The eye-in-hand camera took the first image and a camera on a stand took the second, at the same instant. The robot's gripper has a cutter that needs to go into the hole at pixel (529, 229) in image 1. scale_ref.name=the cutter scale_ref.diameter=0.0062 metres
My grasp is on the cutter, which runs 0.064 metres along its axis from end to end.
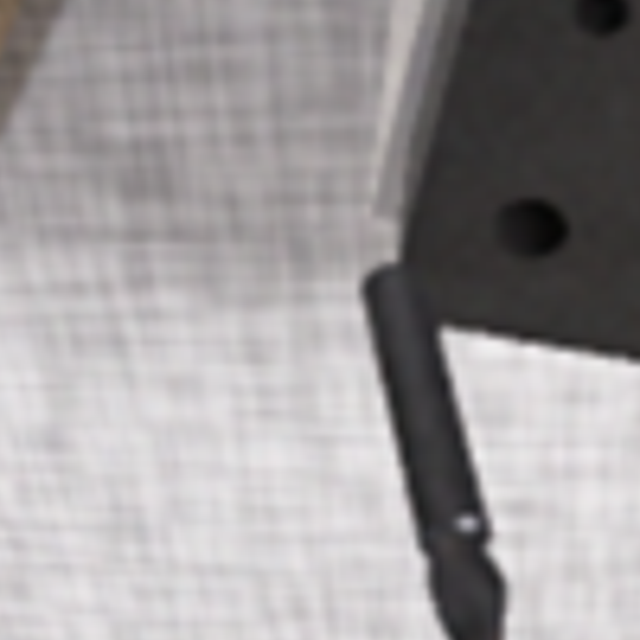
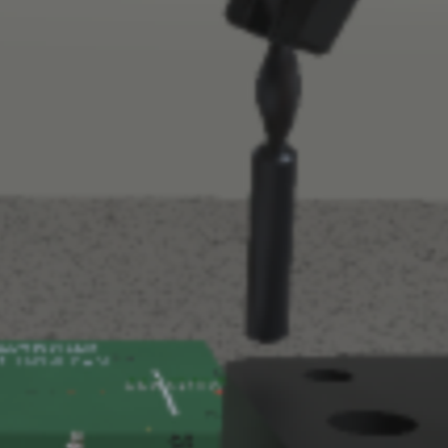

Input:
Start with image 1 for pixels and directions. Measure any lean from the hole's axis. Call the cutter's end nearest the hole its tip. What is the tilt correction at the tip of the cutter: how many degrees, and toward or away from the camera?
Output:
7° away from the camera
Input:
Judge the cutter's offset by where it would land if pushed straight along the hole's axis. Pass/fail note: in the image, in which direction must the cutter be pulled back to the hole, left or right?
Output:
Right
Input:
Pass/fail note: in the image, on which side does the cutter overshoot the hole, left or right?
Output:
Left
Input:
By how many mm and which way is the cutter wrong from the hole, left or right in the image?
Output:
12.0 mm left
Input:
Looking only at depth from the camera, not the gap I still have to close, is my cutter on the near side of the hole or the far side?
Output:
It's on the far side.
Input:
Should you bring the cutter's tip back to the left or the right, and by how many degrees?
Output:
The right, 13°
